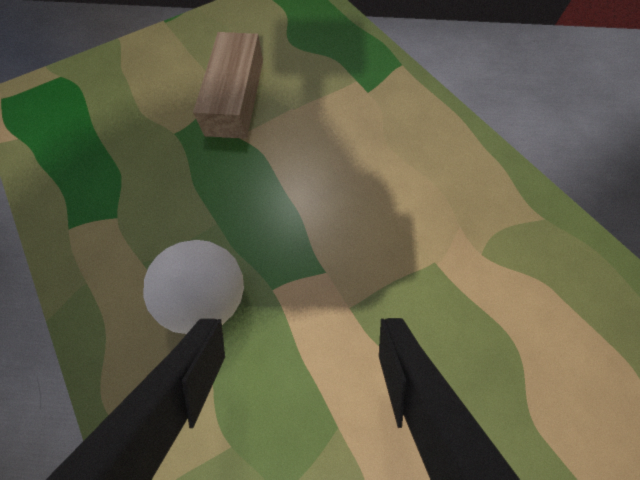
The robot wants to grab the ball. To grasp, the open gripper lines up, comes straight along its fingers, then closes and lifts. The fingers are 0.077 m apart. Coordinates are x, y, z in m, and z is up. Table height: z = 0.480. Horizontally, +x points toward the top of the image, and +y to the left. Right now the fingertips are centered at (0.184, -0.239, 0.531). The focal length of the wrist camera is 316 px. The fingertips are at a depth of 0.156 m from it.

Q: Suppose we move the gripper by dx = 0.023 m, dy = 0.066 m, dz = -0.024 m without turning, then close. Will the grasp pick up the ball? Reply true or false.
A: true

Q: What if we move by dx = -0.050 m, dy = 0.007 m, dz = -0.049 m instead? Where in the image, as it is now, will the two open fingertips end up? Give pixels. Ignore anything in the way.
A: (224, 438) and (358, 438)

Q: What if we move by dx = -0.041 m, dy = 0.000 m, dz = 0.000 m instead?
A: (212, 434) and (386, 434)

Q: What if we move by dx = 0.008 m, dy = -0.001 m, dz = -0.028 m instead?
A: (241, 329) and (372, 329)

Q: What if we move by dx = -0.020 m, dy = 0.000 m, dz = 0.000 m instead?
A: (218, 381) and (382, 381)

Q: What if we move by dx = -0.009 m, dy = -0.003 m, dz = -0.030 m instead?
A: (242, 360) and (377, 360)

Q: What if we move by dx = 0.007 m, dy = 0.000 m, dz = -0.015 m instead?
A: (232, 326) and (373, 326)
